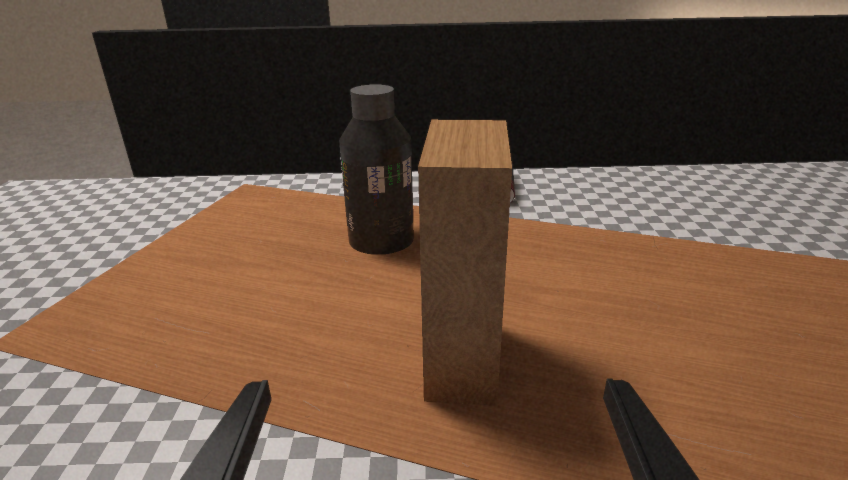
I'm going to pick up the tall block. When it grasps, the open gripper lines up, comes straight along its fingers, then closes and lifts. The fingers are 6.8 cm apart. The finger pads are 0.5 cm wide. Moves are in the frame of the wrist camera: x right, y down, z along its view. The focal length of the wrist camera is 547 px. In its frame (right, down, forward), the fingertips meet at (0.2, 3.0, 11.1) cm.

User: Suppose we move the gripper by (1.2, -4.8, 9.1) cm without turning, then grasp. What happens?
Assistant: The fingers miss it, and close on air.
